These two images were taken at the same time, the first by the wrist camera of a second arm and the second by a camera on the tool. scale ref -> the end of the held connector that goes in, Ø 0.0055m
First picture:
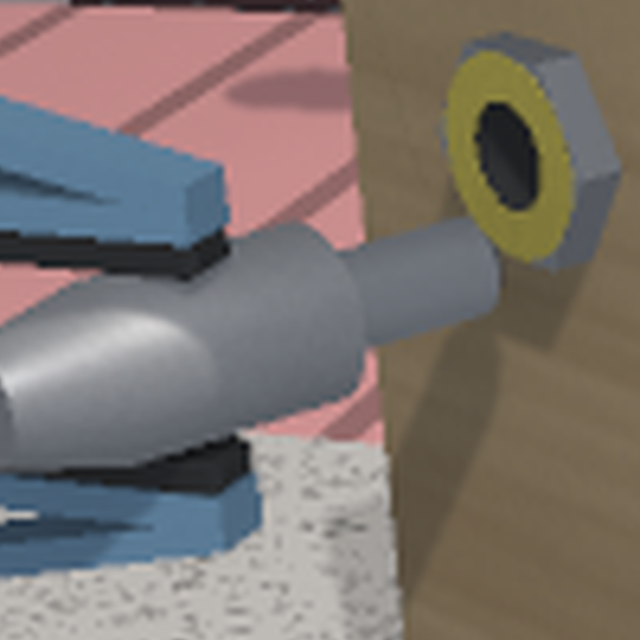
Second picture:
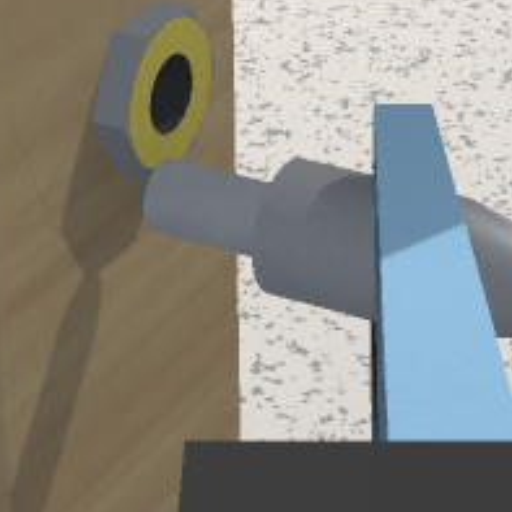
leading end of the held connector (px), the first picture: (482, 262)
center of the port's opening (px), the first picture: (508, 156)
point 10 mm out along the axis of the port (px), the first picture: (353, 199)
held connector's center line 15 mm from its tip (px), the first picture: (250, 330)
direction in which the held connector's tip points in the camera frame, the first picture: [0.76, -0.29, 0.58]
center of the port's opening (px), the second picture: (171, 94)
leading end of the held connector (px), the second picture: (153, 192)
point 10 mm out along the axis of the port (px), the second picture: (291, 121)
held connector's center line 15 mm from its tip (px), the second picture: (335, 238)
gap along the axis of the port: 0.1 mm
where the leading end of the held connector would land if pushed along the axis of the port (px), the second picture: (151, 192)
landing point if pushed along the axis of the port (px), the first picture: (484, 262)

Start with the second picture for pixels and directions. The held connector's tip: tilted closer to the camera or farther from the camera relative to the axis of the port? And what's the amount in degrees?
0 degrees

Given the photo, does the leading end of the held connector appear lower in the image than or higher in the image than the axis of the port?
lower

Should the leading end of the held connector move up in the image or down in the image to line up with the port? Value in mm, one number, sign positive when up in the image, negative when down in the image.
7.3

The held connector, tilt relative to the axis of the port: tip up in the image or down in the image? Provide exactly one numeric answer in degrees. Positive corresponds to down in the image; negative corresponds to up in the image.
0
